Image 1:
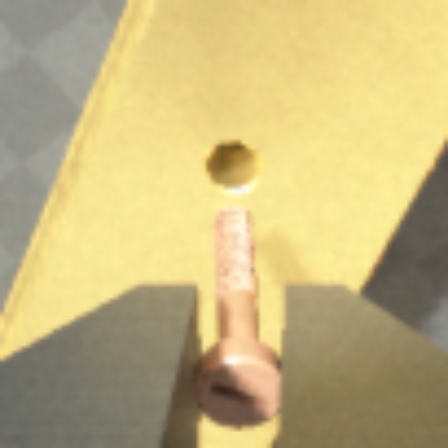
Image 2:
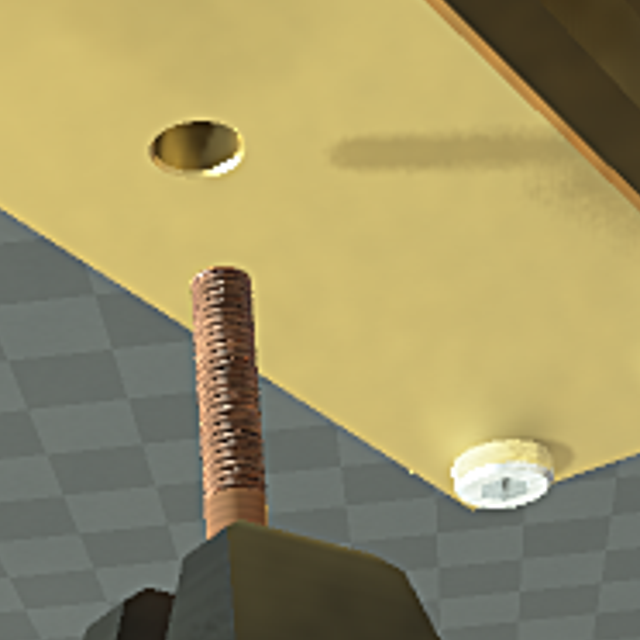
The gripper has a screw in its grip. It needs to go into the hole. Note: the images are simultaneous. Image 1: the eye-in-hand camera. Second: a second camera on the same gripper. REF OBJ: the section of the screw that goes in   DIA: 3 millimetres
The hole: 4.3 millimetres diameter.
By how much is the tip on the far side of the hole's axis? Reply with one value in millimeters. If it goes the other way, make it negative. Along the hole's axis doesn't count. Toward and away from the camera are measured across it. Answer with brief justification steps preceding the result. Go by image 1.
Image 1: tip at [232, 221], hole at [233, 167]
Image 2: tip at [220, 281], hole at [197, 150]
Let g be the gap along the axis, d the offset away from image 1's camera, and s the offset to the right in image 1
s ≈ 0.0 mm
In image 1 it looks 4.1 mm out along the axis: 0.47 g + 0.88 d = 4.1
In image 2 it looks 6.2 mm out along the axis: 0.83 g + 0.31 d - 0.47 s = 6.2
Solving: g = 7.2 mm, d = 0.8 mm
Answer: 0.8
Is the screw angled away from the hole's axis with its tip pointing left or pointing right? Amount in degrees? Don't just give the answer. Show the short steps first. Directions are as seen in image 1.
Tip at [232, 221]
20 mm back along its center line: [239, 373]
If it were straight, that would be at [231, 379]
The difference has a component of 8.2 px right
At about 15.58 px/mm, that's 8.2 / 15.58 = 0.5 mm
Its back end leans asin(0.5 / 20) = 1° that way, so its tip points left
Answer: left, 1 degree
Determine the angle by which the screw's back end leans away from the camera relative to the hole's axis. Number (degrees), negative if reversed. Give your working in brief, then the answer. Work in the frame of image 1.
If it were straight, the screw would be seen about 30° from end-on
It's seen about 29° from end-on
Its back end leans 30 - 29 = 1° towards the camera, so its tip points away from the camera
Answer: -1
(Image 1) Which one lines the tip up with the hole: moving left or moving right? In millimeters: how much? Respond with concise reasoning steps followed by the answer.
Tip at [232, 221], hole at [233, 167]
Gap along the axis ≈ 7.2 mm
Pushed straight in, it lands at [233, 176]
Its miss has a component of 0.0 px left
Scale that way ≈ 12.42 px/mm
Offset = 0.0 / 12.42 = 0.0 mm
Answer: 0.0 mm
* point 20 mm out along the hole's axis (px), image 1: [232, 306]
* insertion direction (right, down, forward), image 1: [-0.04, -0.57, 0.82]
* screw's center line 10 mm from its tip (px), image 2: [233, 466]
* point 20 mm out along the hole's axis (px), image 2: [224, 522]
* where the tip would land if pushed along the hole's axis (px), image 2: [211, 154]
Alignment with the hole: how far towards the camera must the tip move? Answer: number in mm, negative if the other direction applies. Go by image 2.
0.5
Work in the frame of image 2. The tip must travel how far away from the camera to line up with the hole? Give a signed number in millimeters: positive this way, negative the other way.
-0.5
